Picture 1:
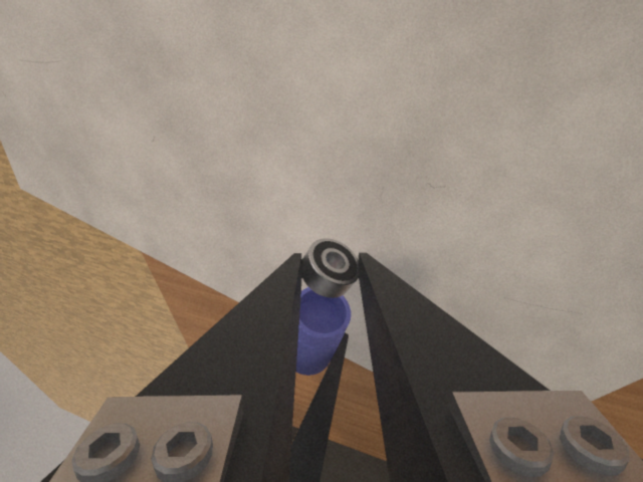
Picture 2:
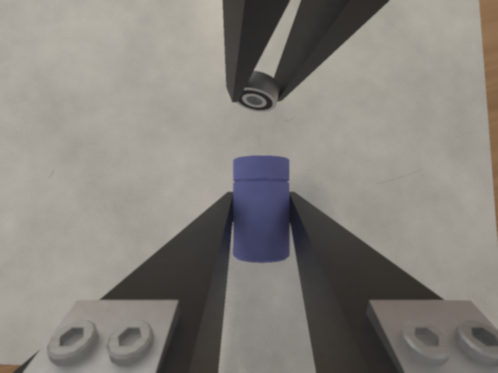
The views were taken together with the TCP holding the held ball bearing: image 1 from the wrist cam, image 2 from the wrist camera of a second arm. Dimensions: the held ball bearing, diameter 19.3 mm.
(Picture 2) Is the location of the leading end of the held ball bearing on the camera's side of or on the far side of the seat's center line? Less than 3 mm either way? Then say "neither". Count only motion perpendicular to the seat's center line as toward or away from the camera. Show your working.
Picture 2: leading end at (254, 100), seat at (261, 159)
Picture 1: leading end at (325, 273), seat at (322, 310)
Let g be the gap along the axis, d the offset away from picture 2's camera, and s the offset to the right in picture 2
s ≈ -2.9 mm
In picture 2 it looks 25.5 mm out along the axis: 0.99 g - 0.15 d = 25.5
In picture 1 it looks 12.1 mm out along the axis: 0.51 g + 0.85 d - 0.13 s = 12.1
Solving: g = 25.5 mm, d = -1.5 mm
So: neither

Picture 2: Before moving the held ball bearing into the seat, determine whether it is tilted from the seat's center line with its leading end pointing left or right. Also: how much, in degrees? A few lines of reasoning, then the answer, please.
Leading end at (254, 100)
10 mm back along its center line: (258, 80)
If it were straight, that would be at (254, 78)
The difference has a component of 4.6 px right
At about 2.28 px/mm, that's 4.6 / 2.28 = 2.0 mm
Its back end leans asin(2.0 / 10) = 12° that way, so its leading end points left
So: 12 deg left

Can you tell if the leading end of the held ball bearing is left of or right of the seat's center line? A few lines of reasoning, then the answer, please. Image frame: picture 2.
Leading end at (254, 100), seat at (261, 159)
Gap along the axis ≈ 25.5 mm
Pushed straight in, it lands at (254, 159)
Its miss has a component of 6.8 px left
Scale that way ≈ 2.32 px/mm
Offset = 6.8 / 2.32 = 2.9 mm
So: Left

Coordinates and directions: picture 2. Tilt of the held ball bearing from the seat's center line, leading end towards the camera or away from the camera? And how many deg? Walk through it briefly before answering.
Leading end at (254, 100)
10 mm back along its center line: (258, 80)
If it were straight, that would be at (254, 78)
The difference has a component of 1.5 px away from the camera
At about 1.01 px/mm, that's 1.5 / 1.01 = 1.5 mm
Its back end leans asin(1.5 / 10) = 9° that way, so its leading end points towards the camera
So: 9 deg towards
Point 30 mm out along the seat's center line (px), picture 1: (337, 267)
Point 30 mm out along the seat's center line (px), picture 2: (261, 92)
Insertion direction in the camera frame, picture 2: [0.00, 1.00, -0.05]
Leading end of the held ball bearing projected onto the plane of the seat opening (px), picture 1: (314, 309)

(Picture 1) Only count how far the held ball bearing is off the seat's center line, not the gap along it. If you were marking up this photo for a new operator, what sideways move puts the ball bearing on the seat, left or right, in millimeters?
Right, 3.2 mm

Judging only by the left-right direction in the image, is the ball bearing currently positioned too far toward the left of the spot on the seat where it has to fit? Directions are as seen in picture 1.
Yes
